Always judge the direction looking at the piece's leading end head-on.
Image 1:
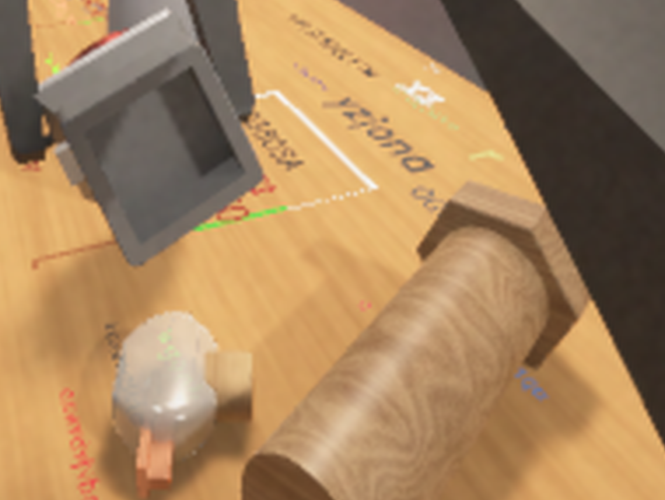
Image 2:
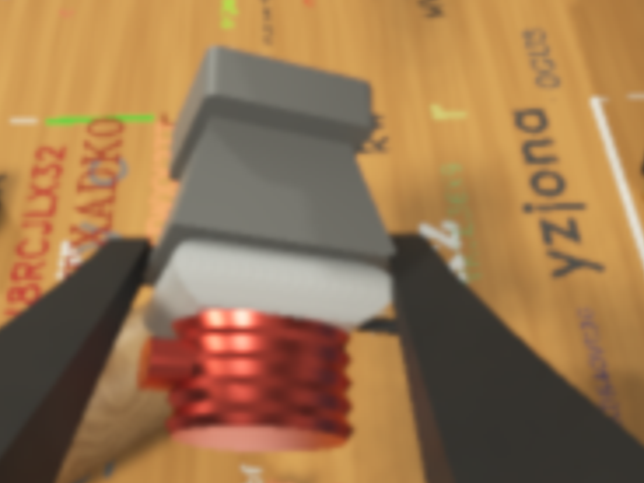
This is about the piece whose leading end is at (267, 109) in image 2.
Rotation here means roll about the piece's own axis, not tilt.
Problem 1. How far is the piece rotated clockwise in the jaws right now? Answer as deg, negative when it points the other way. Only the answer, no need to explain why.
-22
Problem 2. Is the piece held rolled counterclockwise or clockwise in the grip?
Counterclockwise
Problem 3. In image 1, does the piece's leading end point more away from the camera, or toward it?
Toward
